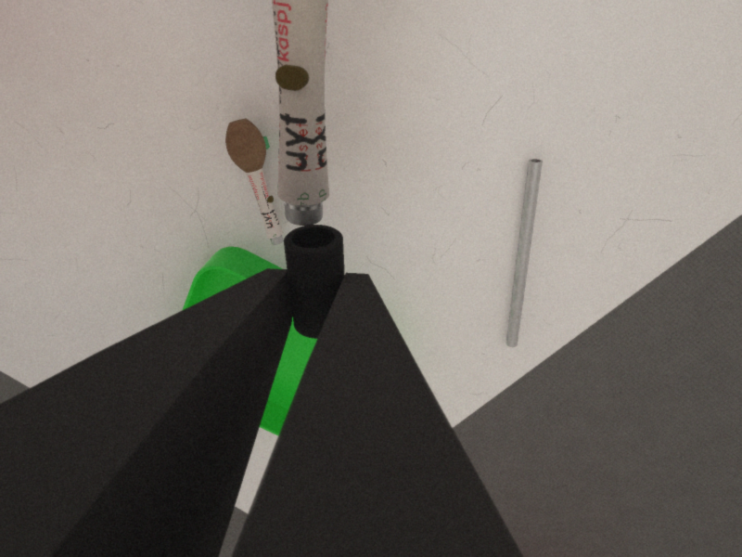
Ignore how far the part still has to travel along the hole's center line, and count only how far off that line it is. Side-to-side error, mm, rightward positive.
-1.6 mm
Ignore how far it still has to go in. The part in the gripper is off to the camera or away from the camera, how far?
Away from the camera, 3.0 mm.
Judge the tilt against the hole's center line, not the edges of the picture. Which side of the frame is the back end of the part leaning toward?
Right
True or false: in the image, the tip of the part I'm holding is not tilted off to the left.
False
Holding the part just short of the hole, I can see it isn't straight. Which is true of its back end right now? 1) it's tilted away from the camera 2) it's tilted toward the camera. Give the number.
2
